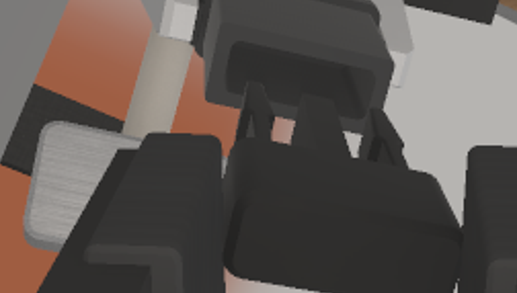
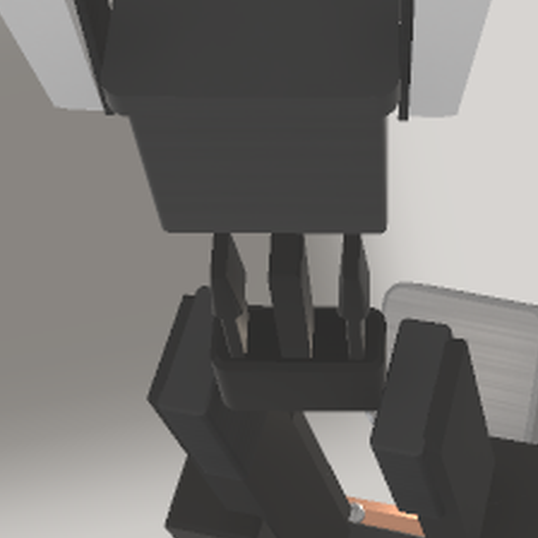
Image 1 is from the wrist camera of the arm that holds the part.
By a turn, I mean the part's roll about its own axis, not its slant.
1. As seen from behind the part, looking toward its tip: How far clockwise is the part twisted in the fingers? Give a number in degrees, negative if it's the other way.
+13
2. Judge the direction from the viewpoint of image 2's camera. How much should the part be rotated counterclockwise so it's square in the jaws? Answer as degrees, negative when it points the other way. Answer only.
-13
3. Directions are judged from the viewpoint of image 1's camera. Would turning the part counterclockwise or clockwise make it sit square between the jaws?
counterclockwise
